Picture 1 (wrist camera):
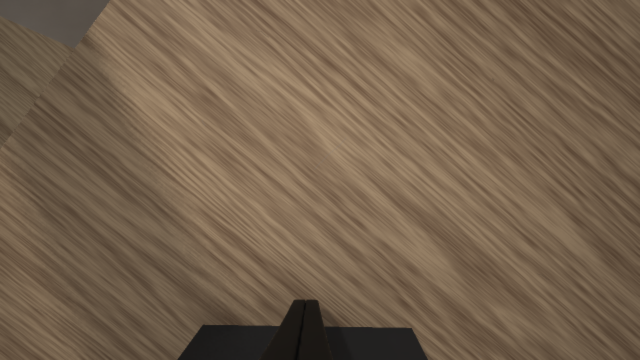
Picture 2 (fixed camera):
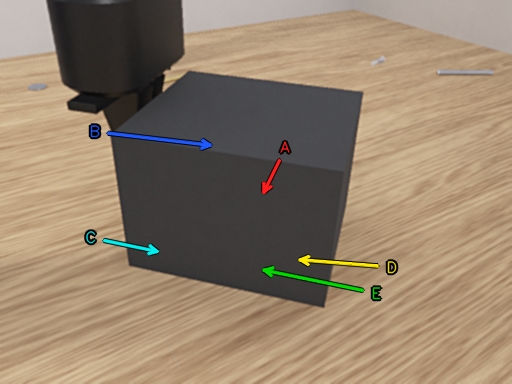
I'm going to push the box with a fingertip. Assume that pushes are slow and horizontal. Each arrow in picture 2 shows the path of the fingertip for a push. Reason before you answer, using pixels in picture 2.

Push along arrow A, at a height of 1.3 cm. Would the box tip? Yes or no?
Center of mass: (249, 176)
Path: (279, 160) to (263, 192)
The push is 1.3 cm up, and the edge of the base is 6.1 cm past the center of mass.
Tipping takes table friction over about 4.7, and most tables have less.
Answer: No
